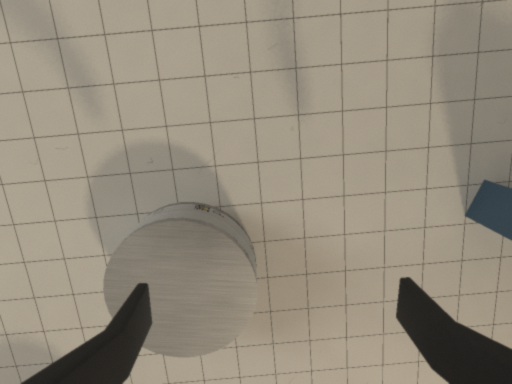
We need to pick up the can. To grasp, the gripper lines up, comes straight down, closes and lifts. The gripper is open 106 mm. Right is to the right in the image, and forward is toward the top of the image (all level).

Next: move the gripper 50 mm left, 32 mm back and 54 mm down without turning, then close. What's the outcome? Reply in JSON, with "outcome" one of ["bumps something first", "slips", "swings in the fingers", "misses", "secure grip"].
{"outcome": "secure grip"}

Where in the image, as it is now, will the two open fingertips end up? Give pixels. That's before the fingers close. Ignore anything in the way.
(95, 301) and (271, 297)

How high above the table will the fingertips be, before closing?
22 mm

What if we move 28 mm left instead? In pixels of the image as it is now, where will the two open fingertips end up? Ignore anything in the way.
(84, 305) and (334, 299)
